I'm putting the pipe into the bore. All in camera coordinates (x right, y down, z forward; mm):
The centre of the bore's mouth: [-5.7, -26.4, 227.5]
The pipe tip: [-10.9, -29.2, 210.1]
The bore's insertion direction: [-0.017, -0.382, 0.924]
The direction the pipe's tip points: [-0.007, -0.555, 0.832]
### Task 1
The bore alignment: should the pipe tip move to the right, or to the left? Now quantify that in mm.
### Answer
5.4 mm right

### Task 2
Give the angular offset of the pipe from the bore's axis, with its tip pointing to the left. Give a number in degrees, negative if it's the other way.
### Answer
-1

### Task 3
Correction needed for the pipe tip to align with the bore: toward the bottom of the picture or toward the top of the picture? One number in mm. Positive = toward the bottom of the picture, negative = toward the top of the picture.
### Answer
9.3

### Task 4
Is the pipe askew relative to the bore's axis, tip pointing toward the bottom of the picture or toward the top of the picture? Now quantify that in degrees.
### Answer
11° up
